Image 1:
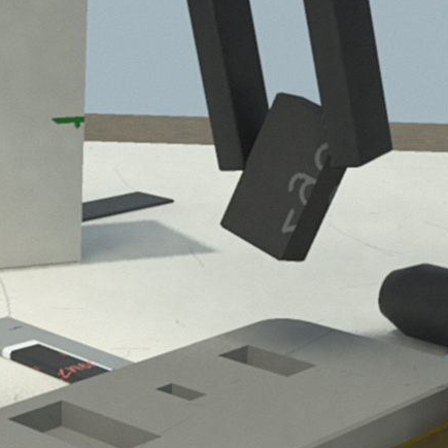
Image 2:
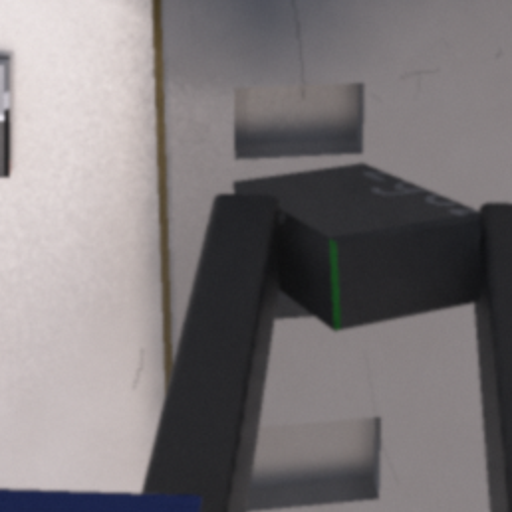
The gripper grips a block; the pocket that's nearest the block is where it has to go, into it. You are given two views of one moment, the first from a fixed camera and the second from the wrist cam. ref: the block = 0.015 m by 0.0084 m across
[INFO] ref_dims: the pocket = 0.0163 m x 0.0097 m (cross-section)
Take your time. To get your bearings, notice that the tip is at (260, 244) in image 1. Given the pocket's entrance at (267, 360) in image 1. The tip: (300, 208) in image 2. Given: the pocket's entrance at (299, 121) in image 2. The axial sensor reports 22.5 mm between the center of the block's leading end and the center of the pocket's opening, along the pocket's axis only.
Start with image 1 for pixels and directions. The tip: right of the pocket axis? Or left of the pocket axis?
left

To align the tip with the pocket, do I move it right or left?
right

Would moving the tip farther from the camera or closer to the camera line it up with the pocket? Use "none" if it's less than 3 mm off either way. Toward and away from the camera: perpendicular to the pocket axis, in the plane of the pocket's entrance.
none
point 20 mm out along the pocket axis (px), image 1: (273, 259)
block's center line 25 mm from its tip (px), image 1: (316, 121)
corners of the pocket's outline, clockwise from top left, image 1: (217, 355), (247, 344), (317, 365), (287, 376)
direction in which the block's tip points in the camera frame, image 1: [-0.35, 0.89, 0.30]
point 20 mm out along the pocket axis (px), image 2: (318, 189)
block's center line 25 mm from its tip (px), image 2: (399, 264)
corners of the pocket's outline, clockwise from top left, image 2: (233, 87), (364, 82), (363, 153), (234, 159)
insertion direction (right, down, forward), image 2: [-0.17, -0.30, 0.94]
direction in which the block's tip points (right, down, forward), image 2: [-0.43, -0.06, 0.90]
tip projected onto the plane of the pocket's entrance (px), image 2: (281, 129)
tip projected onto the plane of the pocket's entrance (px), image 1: (253, 358)
